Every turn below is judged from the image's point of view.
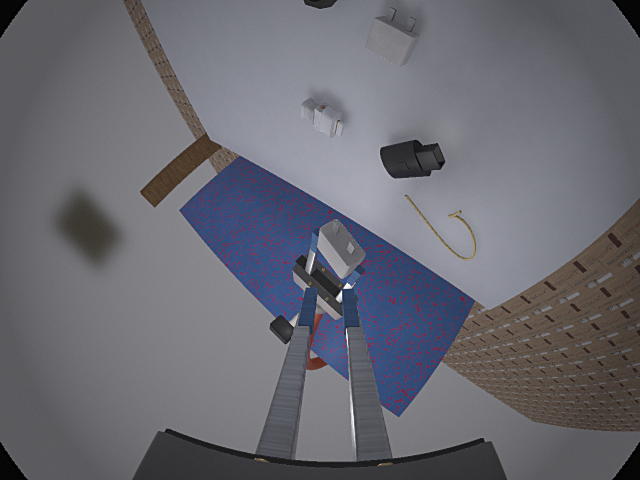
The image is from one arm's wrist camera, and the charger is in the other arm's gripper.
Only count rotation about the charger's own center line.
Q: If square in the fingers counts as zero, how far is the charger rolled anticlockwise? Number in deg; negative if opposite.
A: -12

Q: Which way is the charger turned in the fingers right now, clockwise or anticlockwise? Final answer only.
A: Clockwise

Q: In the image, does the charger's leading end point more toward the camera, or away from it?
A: Toward
